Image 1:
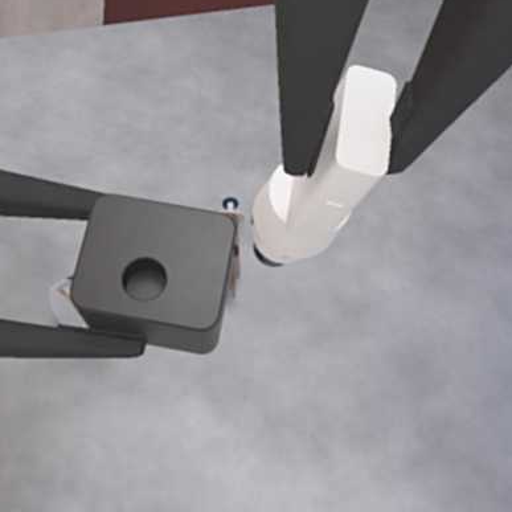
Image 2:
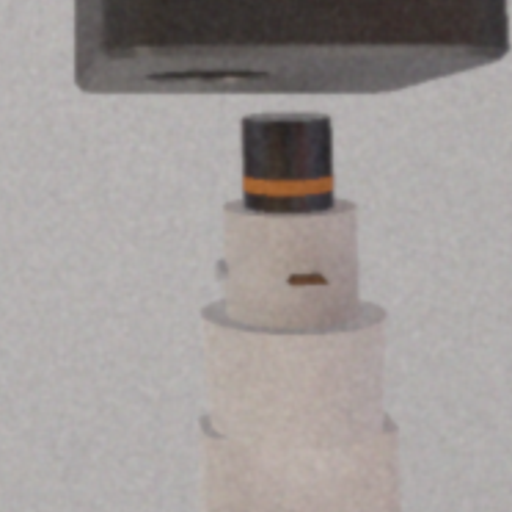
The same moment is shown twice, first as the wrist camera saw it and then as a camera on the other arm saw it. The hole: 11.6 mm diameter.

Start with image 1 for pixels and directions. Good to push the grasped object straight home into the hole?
No. Tilt the grasped object's tail end 10° to the left, pivoting on its tip. Move the grasped object 33.6 mm to the left and 7.7 mm toward the viewer. Then slide it straight in.
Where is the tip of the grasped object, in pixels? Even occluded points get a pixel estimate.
(271, 249)
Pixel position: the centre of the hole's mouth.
(144, 278)
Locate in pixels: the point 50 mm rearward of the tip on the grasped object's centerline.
(334, 163)
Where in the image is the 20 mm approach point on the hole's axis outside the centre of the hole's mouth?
(137, 253)
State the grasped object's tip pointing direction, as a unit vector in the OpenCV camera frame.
[-0.18, 0.35, 0.92]
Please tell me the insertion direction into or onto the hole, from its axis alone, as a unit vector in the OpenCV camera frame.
[-0.01, 0.35, 0.94]
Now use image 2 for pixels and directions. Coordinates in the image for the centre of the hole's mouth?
(209, 76)
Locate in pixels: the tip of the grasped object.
(285, 116)
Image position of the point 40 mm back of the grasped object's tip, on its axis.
(297, 466)
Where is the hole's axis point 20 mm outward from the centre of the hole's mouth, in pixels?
(213, 297)
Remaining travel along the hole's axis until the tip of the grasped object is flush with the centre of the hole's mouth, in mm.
1.6 mm
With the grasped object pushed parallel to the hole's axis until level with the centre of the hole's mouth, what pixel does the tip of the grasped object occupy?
(285, 102)
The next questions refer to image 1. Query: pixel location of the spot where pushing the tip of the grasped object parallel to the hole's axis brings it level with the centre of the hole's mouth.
(271, 251)
